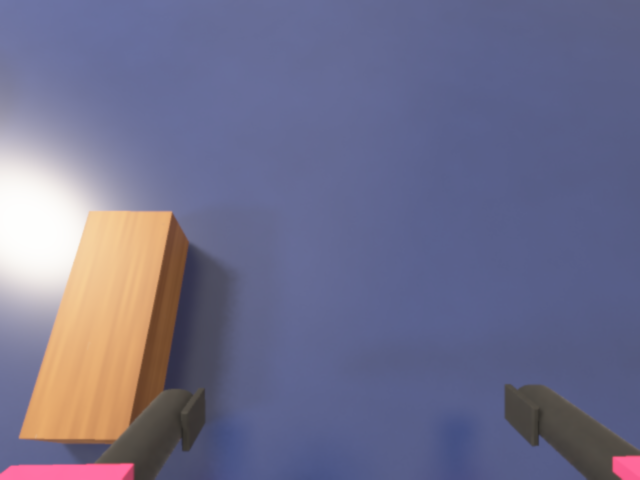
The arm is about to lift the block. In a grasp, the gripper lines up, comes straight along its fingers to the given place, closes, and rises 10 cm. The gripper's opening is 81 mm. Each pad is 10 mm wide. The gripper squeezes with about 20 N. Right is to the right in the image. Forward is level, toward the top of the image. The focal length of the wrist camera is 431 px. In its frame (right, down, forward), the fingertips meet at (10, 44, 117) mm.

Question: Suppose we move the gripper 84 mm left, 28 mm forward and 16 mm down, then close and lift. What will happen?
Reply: It's held firmly, and lifts cleanly.
